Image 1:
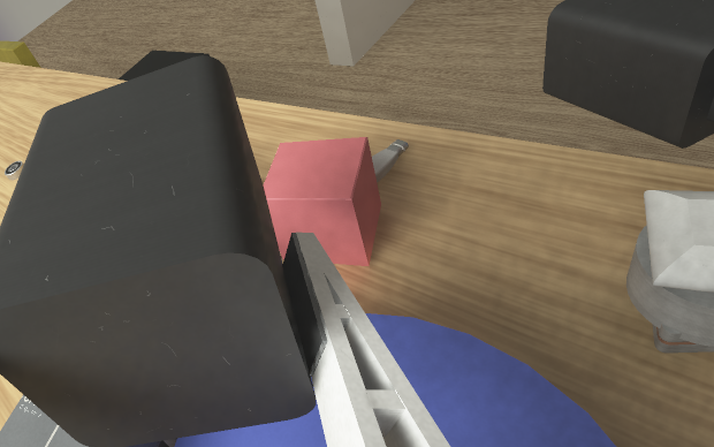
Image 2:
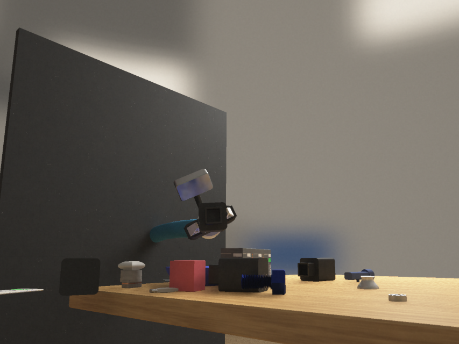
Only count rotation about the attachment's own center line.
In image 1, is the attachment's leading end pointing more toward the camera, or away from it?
away
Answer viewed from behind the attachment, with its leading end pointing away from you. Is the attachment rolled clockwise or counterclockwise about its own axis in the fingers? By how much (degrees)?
counterclockwise, 22 deg
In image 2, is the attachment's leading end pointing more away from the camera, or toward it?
toward
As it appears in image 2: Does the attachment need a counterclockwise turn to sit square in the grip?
yes
